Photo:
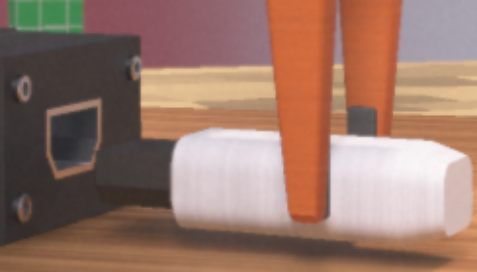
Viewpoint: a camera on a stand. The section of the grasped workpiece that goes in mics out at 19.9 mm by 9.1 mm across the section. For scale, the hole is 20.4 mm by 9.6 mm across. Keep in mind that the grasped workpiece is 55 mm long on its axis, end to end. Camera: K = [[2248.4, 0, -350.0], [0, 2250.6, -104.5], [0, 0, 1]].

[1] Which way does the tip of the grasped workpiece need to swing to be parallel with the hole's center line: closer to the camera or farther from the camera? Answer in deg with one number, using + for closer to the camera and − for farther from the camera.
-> 0
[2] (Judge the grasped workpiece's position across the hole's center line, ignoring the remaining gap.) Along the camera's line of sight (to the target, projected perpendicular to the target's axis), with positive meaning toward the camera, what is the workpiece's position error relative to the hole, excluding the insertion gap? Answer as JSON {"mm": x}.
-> {"mm": 3.1}
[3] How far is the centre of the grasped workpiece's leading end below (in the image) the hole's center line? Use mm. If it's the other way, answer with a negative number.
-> 4.9
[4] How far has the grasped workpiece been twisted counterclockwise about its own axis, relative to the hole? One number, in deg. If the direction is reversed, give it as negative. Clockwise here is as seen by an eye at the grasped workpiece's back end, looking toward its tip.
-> 1
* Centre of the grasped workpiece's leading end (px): (117, 171)
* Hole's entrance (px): (74, 139)
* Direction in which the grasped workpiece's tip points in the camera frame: [-0.83, 0.00, 0.56]
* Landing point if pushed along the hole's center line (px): (65, 167)
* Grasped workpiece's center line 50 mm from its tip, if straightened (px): (422, 192)
